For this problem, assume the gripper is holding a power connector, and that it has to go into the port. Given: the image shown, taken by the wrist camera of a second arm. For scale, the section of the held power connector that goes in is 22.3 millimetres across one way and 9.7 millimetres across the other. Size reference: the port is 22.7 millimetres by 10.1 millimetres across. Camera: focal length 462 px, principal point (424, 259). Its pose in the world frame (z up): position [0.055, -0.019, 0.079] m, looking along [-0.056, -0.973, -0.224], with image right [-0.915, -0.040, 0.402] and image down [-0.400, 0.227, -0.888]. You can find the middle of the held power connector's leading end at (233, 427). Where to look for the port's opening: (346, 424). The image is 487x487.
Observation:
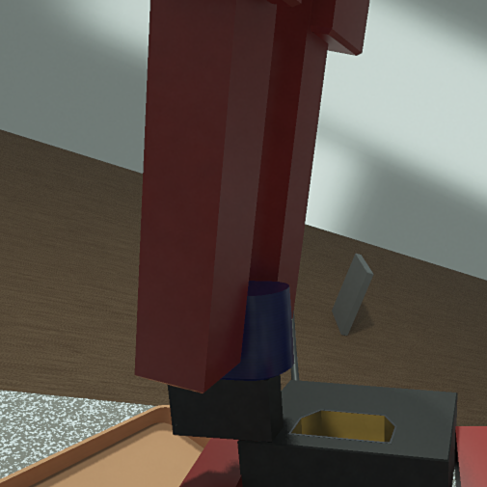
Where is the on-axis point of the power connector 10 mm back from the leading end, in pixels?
(230, 385)
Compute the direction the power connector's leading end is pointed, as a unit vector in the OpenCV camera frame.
[0.00, 0.98, 0.18]
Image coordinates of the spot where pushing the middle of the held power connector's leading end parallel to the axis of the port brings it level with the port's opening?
(234, 435)
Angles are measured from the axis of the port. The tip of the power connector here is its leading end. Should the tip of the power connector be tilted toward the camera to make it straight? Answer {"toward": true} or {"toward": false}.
{"toward": false}
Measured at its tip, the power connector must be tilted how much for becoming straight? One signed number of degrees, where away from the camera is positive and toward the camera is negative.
+3°
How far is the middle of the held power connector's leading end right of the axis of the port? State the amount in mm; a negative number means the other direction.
-24.4
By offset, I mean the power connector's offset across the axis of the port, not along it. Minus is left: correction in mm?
24.4 mm
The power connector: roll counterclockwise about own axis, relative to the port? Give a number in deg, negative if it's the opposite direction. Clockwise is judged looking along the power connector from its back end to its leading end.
1
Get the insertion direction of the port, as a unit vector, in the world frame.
[-0.39, 0.00, -0.92]
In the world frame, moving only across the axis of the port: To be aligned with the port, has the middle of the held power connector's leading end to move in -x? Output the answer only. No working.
yes
